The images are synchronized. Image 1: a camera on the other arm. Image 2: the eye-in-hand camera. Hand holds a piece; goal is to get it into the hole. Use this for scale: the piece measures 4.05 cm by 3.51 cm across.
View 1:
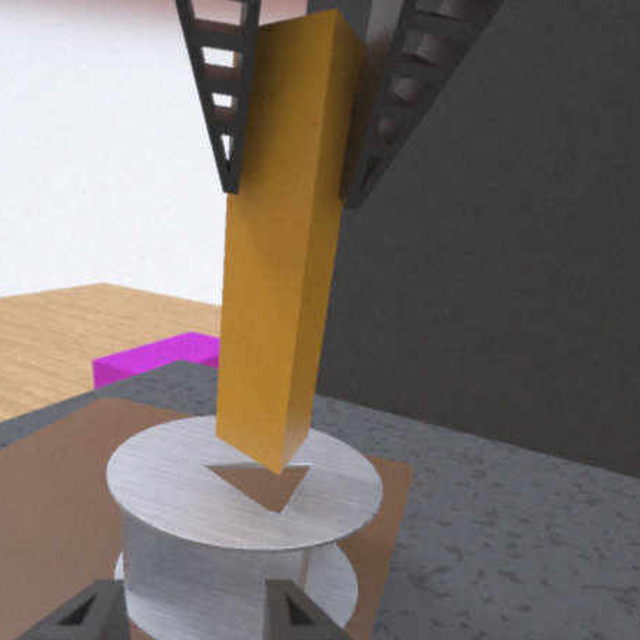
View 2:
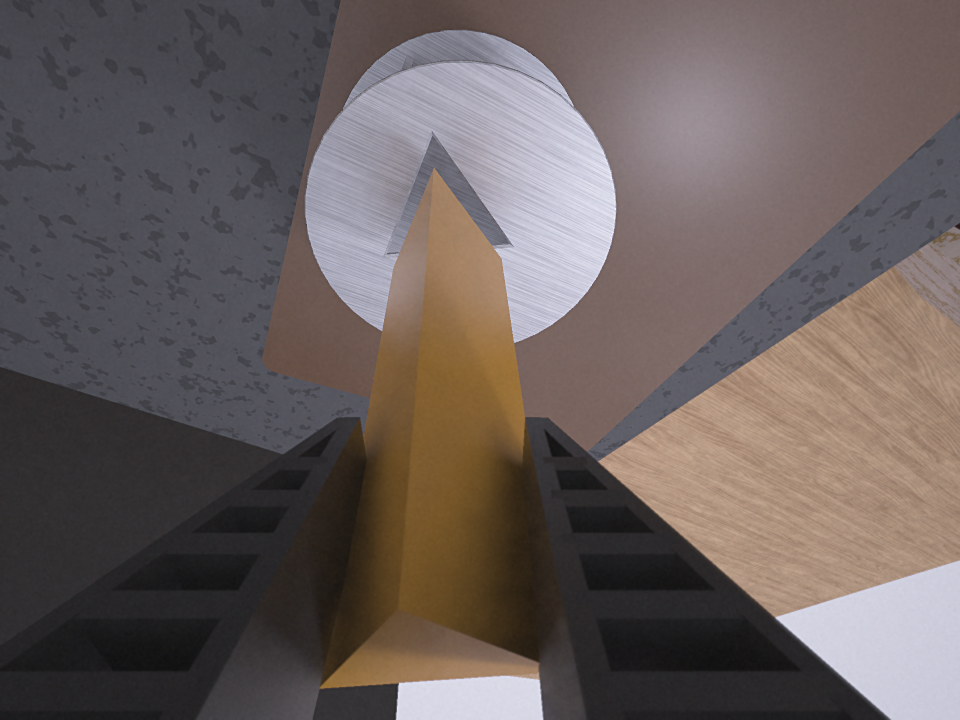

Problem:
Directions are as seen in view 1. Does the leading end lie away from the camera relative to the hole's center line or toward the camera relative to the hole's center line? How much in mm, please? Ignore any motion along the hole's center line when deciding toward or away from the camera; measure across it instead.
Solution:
Toward, 0.6 mm
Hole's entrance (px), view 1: (264, 478)
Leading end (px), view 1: (267, 448)
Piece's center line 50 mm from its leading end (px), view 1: (280, 322)
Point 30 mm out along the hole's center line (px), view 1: (271, 412)
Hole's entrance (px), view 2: (443, 216)
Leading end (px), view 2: (443, 234)
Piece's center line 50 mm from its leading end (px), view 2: (440, 324)
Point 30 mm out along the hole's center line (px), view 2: (441, 258)
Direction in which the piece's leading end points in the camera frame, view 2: [-0.04, -0.69, 0.72]
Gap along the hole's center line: 14.8 mm
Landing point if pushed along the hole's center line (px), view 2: (444, 215)
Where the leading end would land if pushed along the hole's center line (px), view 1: (264, 479)
